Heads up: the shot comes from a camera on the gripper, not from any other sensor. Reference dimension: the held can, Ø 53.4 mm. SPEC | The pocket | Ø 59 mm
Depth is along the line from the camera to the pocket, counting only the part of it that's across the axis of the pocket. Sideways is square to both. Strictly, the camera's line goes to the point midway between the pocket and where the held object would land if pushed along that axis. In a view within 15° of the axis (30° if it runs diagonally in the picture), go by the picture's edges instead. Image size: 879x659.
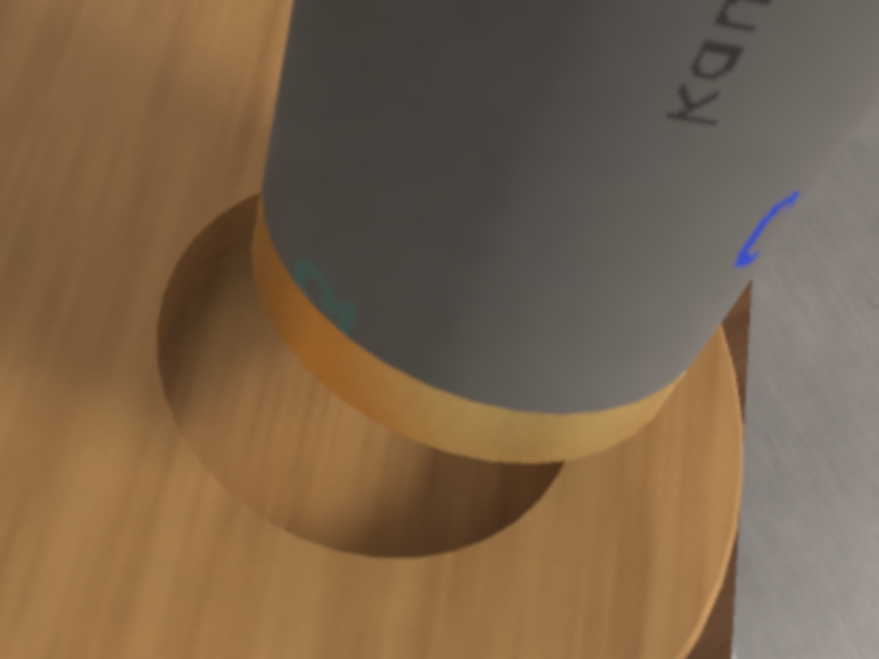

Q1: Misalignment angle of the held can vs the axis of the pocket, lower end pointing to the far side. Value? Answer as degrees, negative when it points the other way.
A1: -11
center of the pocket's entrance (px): [377, 356]
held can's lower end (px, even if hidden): [468, 297]
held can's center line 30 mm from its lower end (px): [564, 65]
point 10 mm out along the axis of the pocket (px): [395, 313]
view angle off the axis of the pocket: 35°
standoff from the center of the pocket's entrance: 18 mm
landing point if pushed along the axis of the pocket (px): [428, 374]
